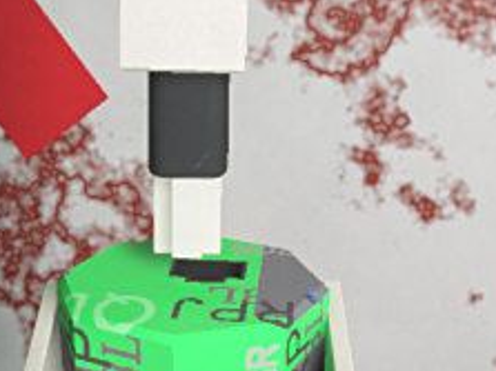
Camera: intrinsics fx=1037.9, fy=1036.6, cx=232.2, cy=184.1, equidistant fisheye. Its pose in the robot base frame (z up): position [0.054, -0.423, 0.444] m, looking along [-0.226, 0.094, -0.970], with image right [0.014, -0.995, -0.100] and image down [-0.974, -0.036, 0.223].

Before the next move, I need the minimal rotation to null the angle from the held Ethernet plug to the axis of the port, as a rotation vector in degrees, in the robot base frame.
[0, 0, 1]
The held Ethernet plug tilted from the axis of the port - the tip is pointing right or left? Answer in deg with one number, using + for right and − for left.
-1
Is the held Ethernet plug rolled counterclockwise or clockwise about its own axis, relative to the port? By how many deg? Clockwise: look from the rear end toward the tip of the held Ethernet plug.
Counterclockwise, 3 degrees
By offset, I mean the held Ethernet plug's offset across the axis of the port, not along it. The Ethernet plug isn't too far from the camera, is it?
No, it isn't.
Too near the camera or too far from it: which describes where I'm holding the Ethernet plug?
Too near the camera.
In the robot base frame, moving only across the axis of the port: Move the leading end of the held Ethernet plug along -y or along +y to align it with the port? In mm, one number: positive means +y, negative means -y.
-3.3
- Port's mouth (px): (208, 268)
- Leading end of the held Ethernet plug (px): (188, 247)
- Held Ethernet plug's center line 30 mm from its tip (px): (189, 85)
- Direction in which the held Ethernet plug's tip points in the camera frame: [-0.02, 0.95, 0.30]
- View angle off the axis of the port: 68 degrees
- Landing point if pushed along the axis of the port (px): (188, 273)
